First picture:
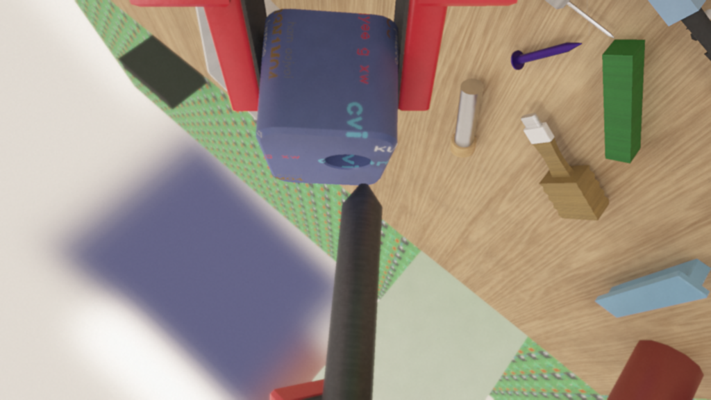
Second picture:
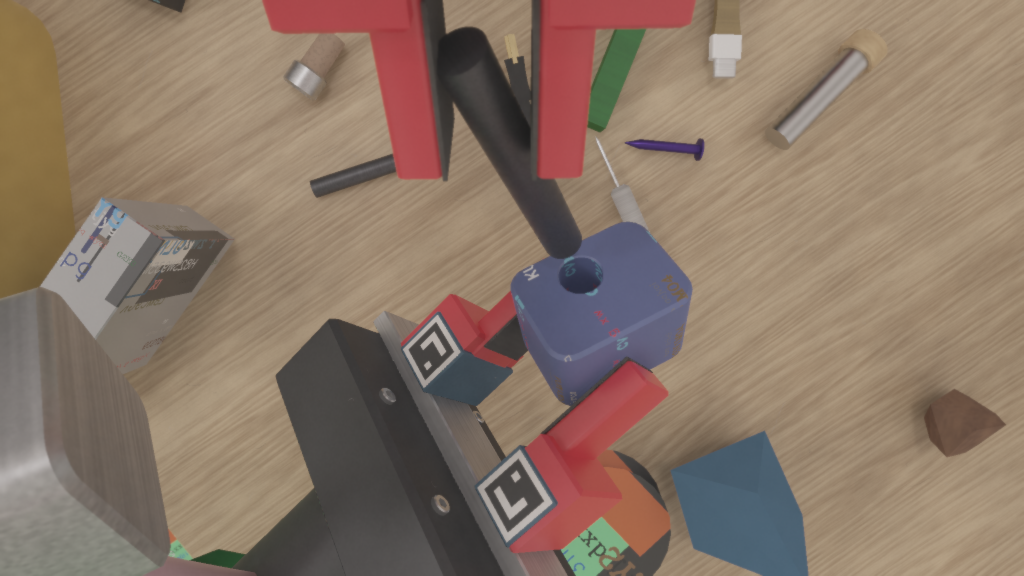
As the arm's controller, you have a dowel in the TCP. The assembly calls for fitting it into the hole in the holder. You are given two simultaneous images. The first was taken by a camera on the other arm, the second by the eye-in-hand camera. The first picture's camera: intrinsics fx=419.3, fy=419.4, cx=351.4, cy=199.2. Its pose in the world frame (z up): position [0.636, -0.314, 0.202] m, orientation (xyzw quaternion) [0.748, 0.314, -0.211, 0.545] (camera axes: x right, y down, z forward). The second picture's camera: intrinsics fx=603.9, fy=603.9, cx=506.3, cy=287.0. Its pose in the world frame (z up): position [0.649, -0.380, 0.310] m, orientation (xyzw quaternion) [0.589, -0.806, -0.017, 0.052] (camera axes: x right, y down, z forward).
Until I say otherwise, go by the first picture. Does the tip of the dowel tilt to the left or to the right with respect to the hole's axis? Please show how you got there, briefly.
Tip at [363, 185]
30 mm back along its center line: [353, 322]
If it were straight, that would be at [360, 325]
The difference has a component of 7.8 px to the left
At about 5.0 px/mm, that's 7.8 / 5.0 = 1.6 mm
Its tail end leans asin(1.6 / 30) = 3° that way, so its tip points to the right
Final answer: Right
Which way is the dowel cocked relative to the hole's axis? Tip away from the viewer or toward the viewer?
Away
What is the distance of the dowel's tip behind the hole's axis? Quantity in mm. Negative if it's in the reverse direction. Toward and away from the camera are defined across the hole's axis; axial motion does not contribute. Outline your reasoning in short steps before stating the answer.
The first picture: tip at [363, 185], hole at [347, 162]
The second picture: tip at [568, 251], hole at [580, 274]
Let g be the gap along the axis, d the offset away from the first picture's camera, and s the offset to the right in the first picture
s ≈ 3.8 mm
In the first picture it looks 5.1 mm out along the axis: 0.95 g + 0.31 d - 0.01 s = 5.1
In the second picture it looks -2.4 mm across the axis (right is positive): 0.87 d - 0.5 s = -2.4
Solving: g = 5.6 mm, d = -0.6 mm
Final answer: -0.6
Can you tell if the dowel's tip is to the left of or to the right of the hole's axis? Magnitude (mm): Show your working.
Tip at [363, 185], hole at [347, 162]
Gap along the axis ≈ 5.5 mm
Pushed straight in, it lands at [364, 162]
Its miss has a component of 16.5 px to the right
Scale that way ≈ 4.39 px/mm
Offset = 16.5 / 4.39 = 3.8 mm
Final answer: Right, 3.8 mm
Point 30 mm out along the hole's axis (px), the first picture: [343, 297]
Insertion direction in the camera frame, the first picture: [0.03, -0.97, 0.22]
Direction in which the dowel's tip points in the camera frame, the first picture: [0.08, -0.89, 0.45]
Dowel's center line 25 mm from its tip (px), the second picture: [538, 197]
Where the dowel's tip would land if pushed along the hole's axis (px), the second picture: [570, 265]
